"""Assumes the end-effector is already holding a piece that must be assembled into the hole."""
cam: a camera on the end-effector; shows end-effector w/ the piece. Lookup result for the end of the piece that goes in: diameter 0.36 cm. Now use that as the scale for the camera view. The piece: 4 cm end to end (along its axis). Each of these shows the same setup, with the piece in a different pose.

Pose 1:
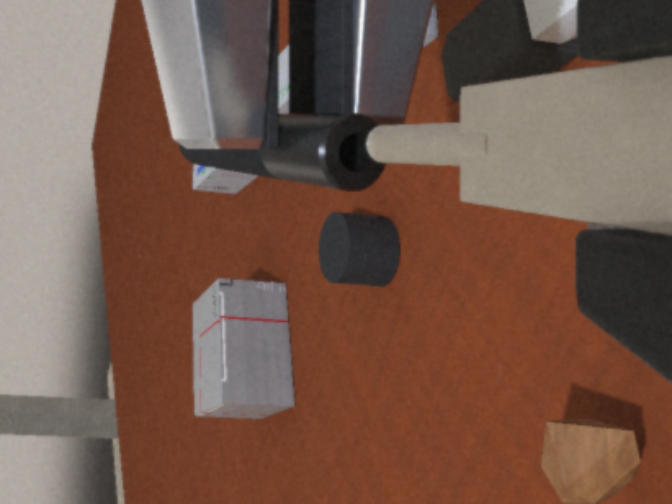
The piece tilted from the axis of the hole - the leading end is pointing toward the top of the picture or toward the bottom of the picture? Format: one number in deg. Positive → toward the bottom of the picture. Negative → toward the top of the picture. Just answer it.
2
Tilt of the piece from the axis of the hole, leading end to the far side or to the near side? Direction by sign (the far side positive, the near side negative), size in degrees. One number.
0
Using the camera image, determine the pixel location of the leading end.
(381, 143)

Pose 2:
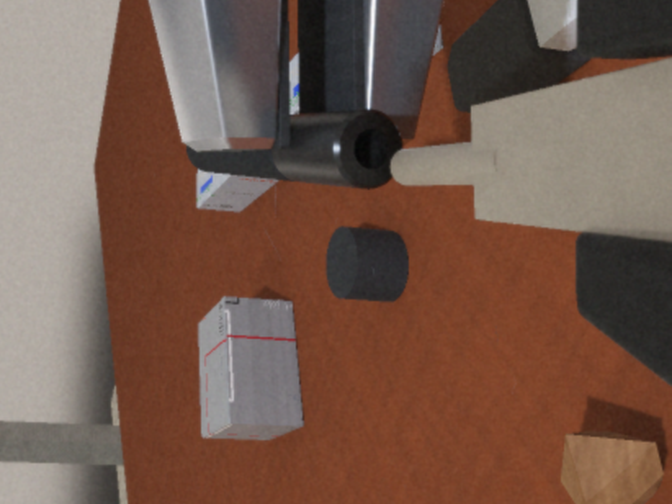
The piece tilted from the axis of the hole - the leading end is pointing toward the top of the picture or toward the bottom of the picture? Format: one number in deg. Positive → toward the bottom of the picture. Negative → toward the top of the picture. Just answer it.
3
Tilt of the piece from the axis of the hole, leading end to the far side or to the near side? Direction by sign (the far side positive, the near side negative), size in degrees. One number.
6
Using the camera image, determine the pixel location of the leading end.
(406, 167)
